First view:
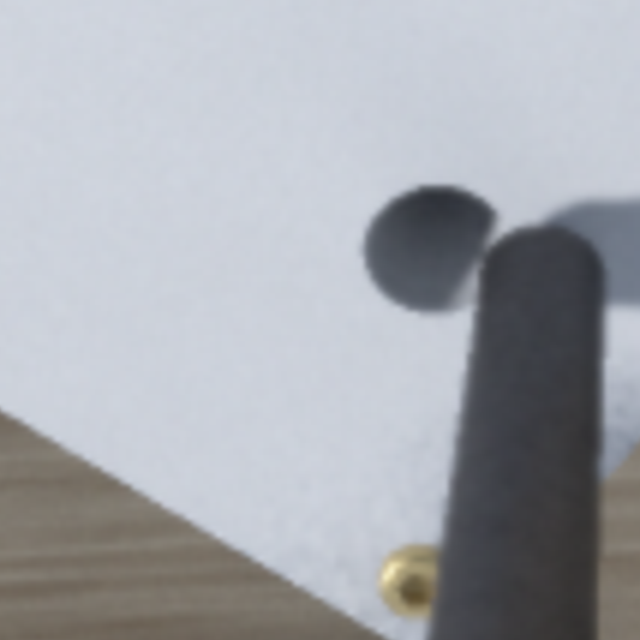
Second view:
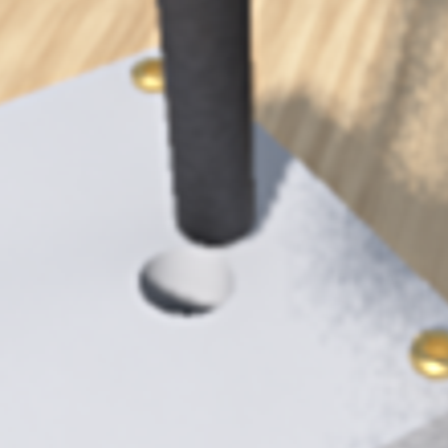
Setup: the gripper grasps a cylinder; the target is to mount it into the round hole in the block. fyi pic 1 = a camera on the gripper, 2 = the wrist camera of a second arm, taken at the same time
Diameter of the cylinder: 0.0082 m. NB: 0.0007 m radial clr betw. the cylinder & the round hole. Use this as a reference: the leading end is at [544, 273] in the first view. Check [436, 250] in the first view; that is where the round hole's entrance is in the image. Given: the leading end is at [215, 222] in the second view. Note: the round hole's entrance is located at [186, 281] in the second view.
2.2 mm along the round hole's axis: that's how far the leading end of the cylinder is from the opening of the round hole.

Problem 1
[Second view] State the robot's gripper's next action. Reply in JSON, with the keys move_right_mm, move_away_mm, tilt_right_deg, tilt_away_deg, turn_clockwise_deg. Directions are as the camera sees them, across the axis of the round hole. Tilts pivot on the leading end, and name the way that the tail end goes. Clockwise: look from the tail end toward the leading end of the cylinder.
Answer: {"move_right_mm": -2.8, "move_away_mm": -6.2, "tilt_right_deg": 3, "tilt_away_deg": 7, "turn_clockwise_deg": 0}
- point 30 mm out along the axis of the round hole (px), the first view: [455, 551]
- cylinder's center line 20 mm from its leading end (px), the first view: [527, 461]
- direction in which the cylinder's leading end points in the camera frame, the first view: [0.08, -0.34, 0.94]
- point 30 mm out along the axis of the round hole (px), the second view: [186, 26]
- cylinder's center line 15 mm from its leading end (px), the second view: [210, 115]
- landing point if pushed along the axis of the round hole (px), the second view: [214, 238]
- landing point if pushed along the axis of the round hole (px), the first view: [541, 256]

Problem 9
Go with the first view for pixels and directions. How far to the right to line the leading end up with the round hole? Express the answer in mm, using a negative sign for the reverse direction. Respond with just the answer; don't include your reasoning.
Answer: -7

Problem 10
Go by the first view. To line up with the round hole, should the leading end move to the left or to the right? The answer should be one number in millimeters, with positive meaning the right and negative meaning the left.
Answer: -7
